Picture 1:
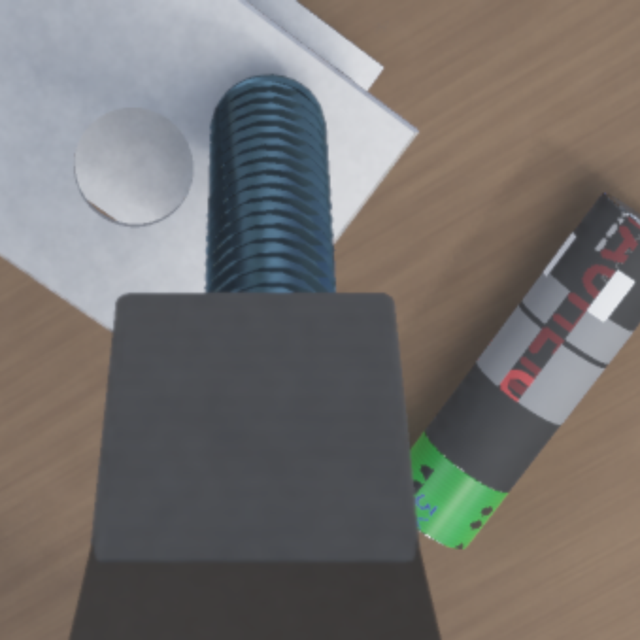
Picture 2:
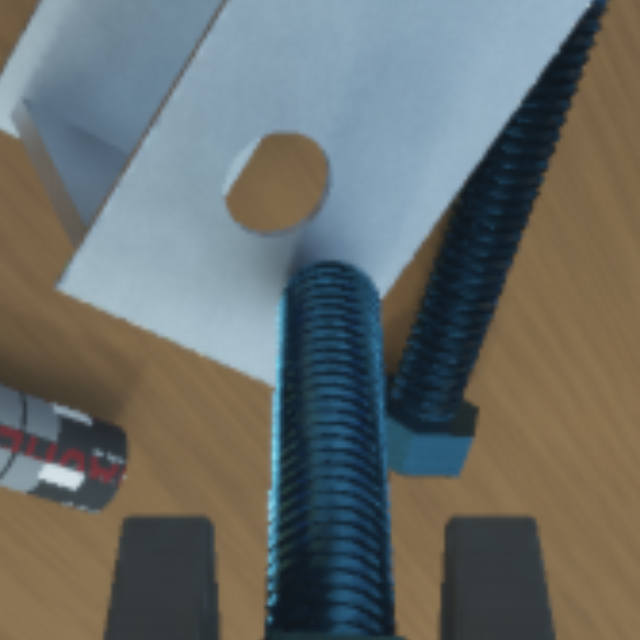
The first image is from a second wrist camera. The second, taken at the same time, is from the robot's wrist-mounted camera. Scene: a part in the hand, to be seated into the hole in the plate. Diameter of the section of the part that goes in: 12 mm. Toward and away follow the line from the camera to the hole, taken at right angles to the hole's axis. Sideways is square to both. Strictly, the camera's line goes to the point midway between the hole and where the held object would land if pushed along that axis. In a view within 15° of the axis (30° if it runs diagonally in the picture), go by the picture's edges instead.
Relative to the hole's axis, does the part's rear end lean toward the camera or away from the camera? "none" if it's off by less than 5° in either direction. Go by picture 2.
toward
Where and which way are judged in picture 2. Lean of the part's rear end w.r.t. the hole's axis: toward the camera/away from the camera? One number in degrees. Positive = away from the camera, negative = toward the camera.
-11
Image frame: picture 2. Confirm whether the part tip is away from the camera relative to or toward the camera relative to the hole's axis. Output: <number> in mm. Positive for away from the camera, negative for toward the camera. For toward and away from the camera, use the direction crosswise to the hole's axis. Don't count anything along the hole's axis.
14.6
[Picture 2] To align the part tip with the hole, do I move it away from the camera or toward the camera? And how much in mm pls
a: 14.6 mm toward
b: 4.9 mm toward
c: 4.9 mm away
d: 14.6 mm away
a
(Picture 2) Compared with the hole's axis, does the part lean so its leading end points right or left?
right
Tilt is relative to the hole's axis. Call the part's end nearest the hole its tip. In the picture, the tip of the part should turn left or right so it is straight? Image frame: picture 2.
left
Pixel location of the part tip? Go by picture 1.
(268, 123)
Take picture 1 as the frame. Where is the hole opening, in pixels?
(133, 168)
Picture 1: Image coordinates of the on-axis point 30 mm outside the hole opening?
(115, 233)
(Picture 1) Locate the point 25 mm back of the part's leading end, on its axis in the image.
(270, 261)
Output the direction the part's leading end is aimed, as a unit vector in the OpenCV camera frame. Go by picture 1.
[0.00, -0.66, 0.75]
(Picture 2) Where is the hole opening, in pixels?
(278, 185)
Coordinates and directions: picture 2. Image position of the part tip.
(330, 303)
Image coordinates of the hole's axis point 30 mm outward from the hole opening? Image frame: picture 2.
(376, 319)
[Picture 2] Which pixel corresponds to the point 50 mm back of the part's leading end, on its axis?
(330, 578)
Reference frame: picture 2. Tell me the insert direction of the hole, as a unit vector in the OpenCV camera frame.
[-0.34, -0.63, 0.70]
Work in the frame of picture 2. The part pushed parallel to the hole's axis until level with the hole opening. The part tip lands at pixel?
(321, 290)
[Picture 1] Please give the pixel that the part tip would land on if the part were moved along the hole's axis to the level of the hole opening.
(268, 118)
